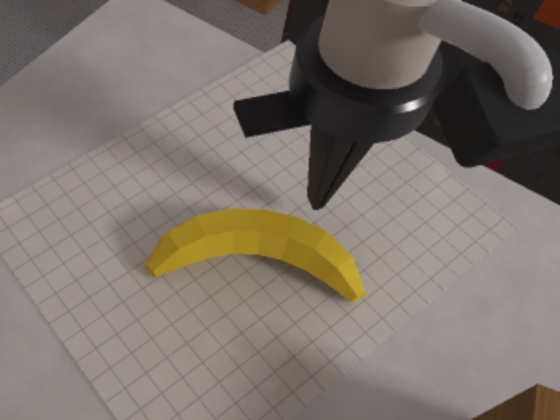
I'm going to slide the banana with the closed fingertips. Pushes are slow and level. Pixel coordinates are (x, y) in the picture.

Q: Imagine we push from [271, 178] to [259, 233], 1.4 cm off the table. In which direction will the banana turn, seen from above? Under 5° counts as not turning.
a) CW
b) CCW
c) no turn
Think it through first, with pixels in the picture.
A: In the picture, it goes mostly down.
The center of mass is at [257, 243].
The push's line passes through the center of mass.
Pushing down, through the center of mass, slides it with almost no turn.
Answer: c
